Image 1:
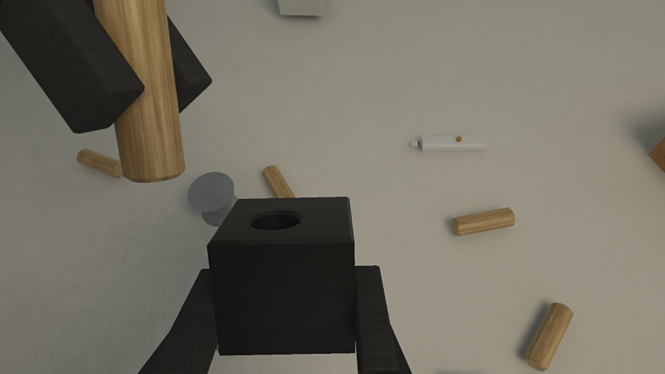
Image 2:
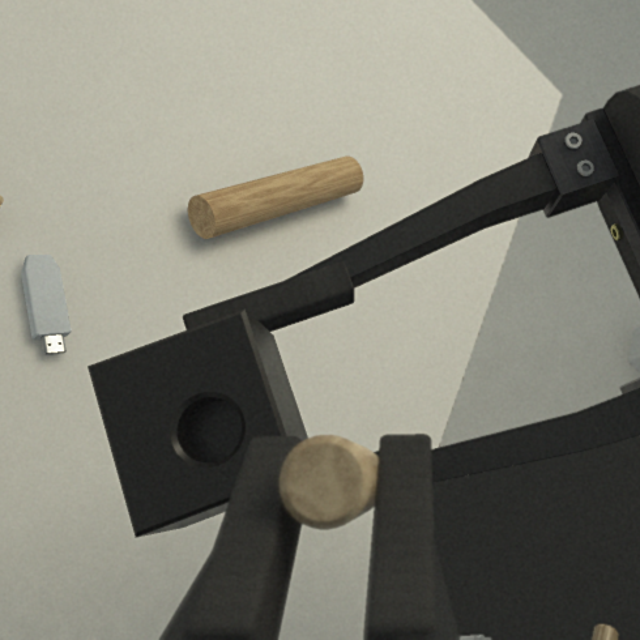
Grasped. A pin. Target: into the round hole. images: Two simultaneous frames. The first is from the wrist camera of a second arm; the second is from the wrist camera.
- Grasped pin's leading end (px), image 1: (155, 176)
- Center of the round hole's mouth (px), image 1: (275, 219)
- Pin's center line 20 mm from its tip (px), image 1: (141, 81)
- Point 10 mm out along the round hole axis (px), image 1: (273, 186)
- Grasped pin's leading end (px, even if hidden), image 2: (351, 480)
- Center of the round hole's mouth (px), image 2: (207, 429)
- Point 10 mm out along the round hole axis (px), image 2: (194, 426)
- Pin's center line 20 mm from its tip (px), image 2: (339, 480)
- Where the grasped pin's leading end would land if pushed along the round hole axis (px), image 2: (361, 479)
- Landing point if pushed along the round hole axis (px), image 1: (168, 263)
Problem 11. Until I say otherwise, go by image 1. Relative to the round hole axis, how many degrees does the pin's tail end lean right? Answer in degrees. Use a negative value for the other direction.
0
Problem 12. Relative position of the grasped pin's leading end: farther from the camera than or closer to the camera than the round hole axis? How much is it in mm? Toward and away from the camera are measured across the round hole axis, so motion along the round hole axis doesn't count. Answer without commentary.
20.4 mm closer
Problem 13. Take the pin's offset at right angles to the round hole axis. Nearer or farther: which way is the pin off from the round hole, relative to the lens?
Nearer
